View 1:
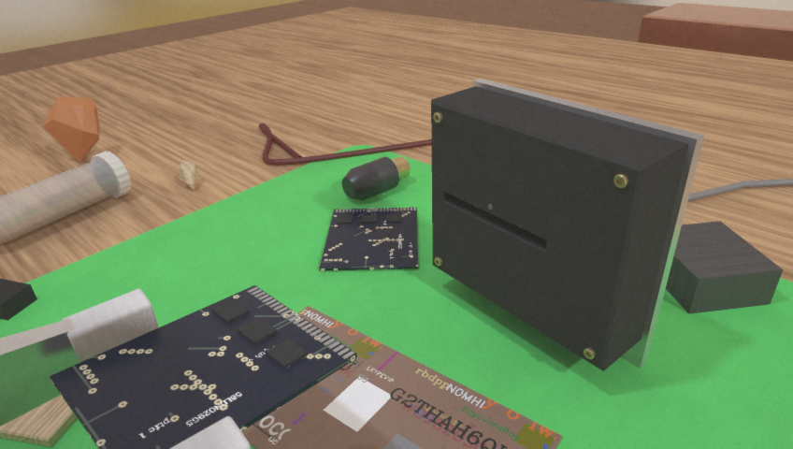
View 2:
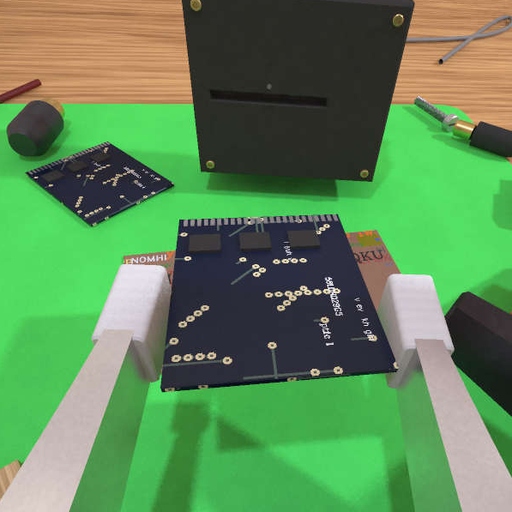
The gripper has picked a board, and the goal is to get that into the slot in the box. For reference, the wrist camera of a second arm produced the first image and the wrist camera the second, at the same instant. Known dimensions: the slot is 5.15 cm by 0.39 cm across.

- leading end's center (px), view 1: (301, 318)
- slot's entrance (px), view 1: (489, 219)
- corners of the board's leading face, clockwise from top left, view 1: (256, 285), (356, 352), (356, 357), (256, 289)
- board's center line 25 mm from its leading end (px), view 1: (228, 356)
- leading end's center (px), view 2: (260, 218)
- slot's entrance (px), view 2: (268, 99)
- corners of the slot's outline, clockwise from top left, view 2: (209, 90), (327, 98), (326, 107), (210, 99)
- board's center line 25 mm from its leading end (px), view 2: (267, 269)
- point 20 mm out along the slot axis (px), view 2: (267, 120)
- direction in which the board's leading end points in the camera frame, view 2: [-0.13, -0.68, 0.72]
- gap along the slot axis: 83 mm
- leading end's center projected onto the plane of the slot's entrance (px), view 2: (270, 102)
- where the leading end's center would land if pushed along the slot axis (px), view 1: (490, 223)

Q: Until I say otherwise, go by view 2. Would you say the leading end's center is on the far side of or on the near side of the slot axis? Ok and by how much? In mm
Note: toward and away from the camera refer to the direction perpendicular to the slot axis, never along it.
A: far side, 2 mm

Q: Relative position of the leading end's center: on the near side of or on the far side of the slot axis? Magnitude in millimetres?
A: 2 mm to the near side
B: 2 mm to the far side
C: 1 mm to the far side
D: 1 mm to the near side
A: B

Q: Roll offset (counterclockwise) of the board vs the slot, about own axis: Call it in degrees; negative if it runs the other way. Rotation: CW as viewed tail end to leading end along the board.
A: 0.9

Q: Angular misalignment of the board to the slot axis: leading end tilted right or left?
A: left

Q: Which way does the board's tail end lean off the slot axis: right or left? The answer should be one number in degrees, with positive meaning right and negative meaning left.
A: 7.1

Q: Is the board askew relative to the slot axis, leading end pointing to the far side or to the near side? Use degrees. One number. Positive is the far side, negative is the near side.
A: 5.9

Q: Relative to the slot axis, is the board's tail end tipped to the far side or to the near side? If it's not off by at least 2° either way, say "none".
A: near side

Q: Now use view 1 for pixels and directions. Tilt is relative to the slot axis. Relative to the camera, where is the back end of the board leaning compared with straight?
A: Toward the camera

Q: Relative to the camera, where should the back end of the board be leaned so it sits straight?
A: Away from the camera

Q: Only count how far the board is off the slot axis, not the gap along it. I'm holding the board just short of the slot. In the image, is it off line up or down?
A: down

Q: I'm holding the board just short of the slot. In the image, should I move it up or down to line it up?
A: up
